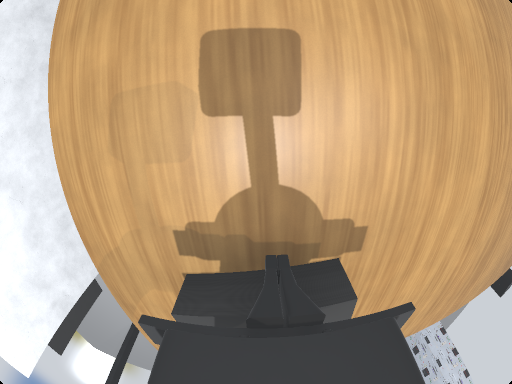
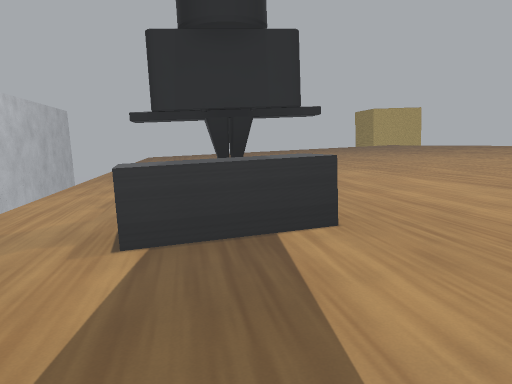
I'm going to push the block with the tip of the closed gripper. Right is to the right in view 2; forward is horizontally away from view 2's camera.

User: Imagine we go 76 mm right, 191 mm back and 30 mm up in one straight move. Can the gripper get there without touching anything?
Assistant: No
